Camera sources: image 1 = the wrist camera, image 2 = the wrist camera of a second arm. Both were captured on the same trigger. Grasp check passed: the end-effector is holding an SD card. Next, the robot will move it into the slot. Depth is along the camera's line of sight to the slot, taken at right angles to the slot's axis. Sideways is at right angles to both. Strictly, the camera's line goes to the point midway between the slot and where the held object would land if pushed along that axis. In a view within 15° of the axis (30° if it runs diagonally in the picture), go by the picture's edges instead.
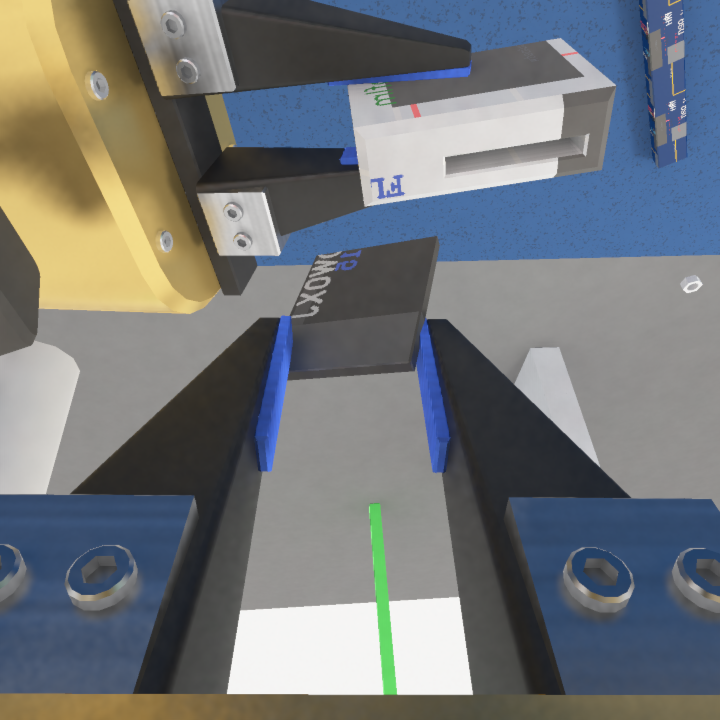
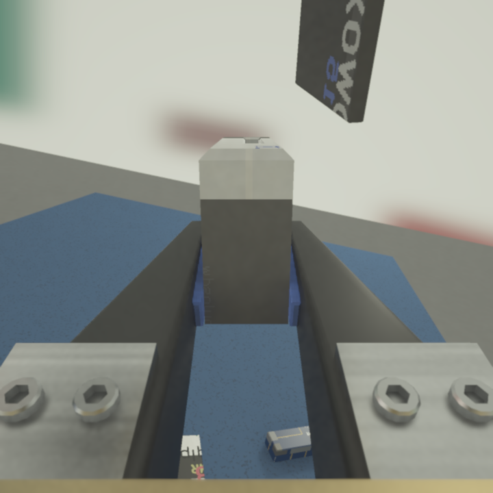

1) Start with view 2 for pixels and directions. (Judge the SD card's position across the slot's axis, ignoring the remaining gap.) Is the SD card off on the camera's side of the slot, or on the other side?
the camera's side
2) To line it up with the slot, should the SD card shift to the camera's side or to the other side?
the other side
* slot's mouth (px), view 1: (515, 156)
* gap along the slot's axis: 7.3 mm
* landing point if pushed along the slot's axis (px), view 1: (372, 229)
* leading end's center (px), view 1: (376, 250)
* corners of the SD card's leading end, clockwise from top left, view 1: (316, 254), (437, 235), (439, 245), (320, 263)
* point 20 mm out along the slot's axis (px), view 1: (548, 210)
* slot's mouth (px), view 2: (252, 140)
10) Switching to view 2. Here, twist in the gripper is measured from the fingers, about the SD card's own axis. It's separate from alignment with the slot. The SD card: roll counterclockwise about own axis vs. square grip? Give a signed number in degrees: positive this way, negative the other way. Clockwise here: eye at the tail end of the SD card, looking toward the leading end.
19
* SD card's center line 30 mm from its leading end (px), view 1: (338, 363)
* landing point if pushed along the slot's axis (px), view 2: (320, 148)
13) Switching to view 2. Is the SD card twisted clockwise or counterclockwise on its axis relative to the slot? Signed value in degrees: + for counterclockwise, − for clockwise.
11
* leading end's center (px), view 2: (323, 100)
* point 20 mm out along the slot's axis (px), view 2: (253, 42)
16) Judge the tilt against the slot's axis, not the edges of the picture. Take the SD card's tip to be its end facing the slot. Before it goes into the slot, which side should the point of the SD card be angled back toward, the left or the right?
It should be angled back toward the right.
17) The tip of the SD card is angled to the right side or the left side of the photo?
It is angled to the left side.
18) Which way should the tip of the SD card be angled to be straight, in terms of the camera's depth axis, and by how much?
Toward the camera, 16°
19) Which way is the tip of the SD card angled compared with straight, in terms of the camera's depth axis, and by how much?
Away from the camera, 16°
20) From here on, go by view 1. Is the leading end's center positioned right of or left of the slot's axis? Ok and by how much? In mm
left, 29.2 mm
